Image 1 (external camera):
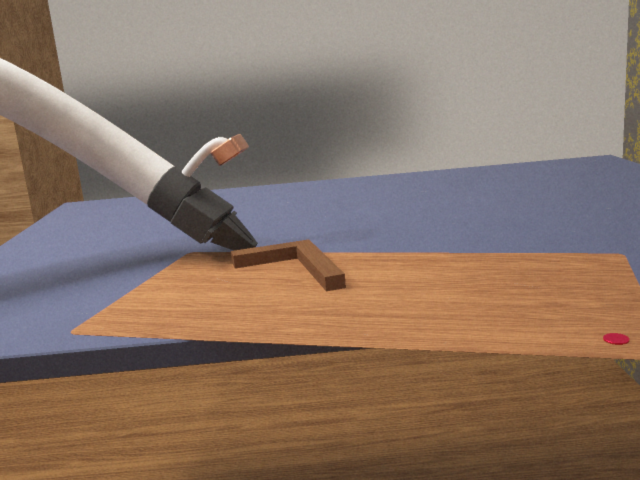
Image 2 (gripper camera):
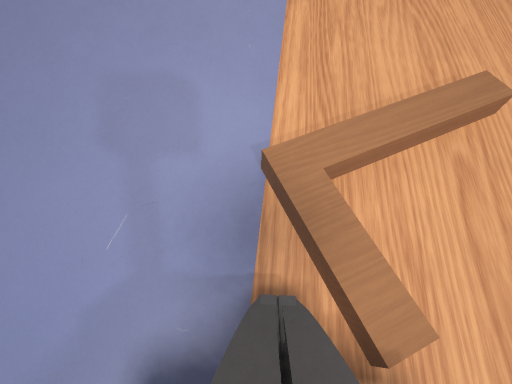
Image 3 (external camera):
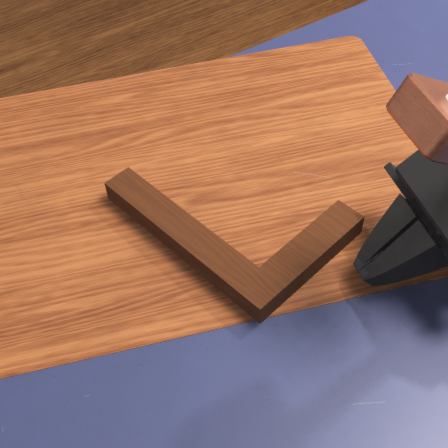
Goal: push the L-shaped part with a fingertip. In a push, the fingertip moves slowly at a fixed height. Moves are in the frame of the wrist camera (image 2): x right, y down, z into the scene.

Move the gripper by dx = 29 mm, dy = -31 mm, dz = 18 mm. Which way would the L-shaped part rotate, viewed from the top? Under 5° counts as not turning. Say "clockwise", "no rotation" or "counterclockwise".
no rotation

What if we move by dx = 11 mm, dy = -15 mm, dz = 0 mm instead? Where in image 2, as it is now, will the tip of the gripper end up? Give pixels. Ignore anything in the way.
(301, 275)

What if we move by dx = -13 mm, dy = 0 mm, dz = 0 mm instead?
(245, 309)
